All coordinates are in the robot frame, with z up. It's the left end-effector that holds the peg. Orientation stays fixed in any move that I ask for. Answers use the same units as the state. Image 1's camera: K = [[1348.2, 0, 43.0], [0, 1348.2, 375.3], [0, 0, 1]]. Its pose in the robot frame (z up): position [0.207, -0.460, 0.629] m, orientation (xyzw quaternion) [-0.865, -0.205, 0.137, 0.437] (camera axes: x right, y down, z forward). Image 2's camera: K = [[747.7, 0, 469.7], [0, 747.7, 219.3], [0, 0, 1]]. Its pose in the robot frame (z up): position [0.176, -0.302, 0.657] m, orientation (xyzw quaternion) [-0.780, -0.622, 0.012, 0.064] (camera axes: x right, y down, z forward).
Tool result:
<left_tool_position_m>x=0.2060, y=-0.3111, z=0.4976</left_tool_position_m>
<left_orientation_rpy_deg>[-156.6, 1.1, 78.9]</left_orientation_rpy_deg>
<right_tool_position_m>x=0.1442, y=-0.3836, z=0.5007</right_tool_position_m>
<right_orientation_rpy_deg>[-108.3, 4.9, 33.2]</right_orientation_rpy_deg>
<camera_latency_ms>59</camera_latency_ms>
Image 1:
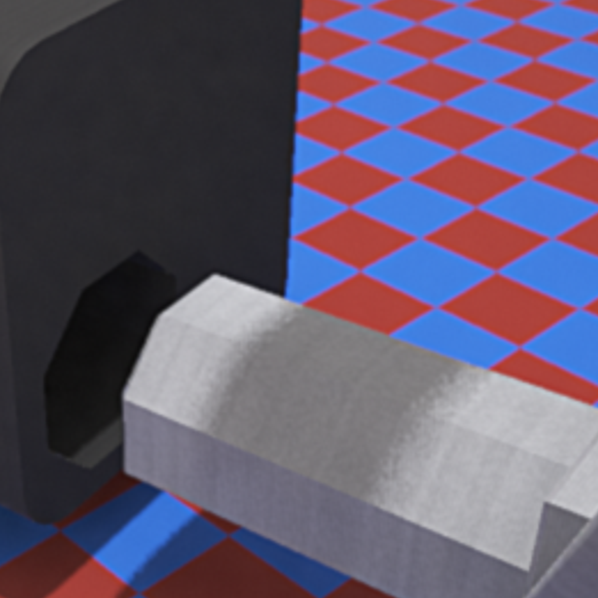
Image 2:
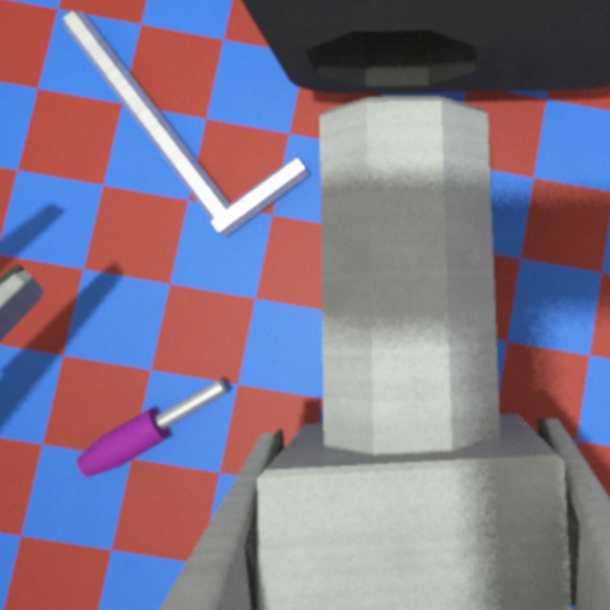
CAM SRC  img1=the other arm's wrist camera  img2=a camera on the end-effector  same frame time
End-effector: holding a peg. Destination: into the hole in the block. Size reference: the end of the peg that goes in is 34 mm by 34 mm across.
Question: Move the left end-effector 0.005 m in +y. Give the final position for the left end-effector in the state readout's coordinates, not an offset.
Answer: x=0.2060, y=-0.3061, z=0.4976
